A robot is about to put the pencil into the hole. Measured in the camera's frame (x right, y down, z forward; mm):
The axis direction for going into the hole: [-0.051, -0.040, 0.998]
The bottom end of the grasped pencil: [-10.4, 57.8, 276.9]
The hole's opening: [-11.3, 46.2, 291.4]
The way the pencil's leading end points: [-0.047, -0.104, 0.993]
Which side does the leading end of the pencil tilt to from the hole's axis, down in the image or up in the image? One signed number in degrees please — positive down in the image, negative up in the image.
-4
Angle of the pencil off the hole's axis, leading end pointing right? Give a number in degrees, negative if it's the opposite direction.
0
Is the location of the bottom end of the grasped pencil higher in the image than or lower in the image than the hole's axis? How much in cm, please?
Lower, 1.1 cm
